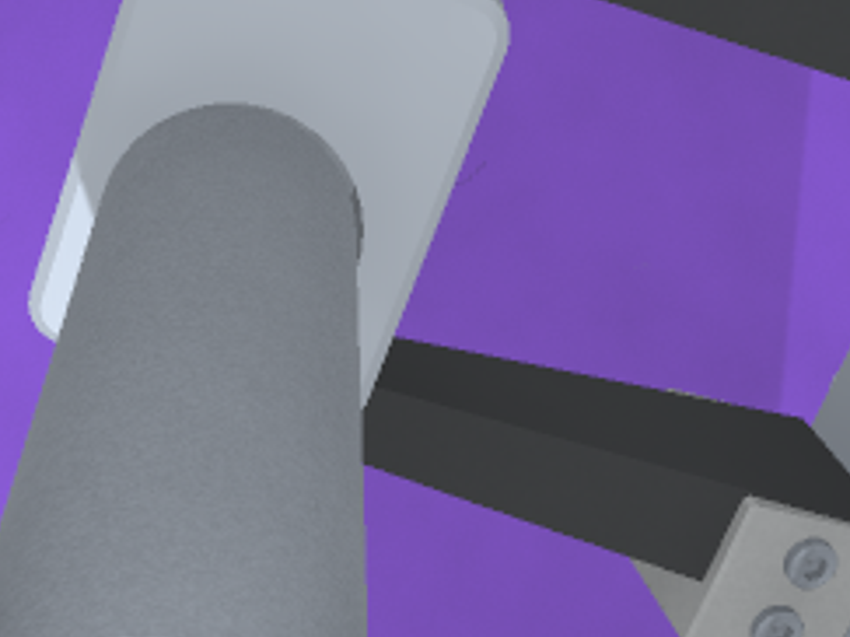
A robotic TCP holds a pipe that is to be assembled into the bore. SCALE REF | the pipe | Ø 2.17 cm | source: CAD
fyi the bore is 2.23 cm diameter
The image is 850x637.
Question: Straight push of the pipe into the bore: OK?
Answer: No. Move the pipe 1 mm away from the camera. Then guide it straight in.
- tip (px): [226, 231]
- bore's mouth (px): [232, 231]
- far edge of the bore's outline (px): [218, 352]
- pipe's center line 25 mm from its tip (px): [212, 336]
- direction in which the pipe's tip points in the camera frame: [0.04, -0.43, 0.90]
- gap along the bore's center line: 2 mm
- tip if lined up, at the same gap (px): [231, 239]
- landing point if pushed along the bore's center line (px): [227, 223]
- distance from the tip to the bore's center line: 1 mm
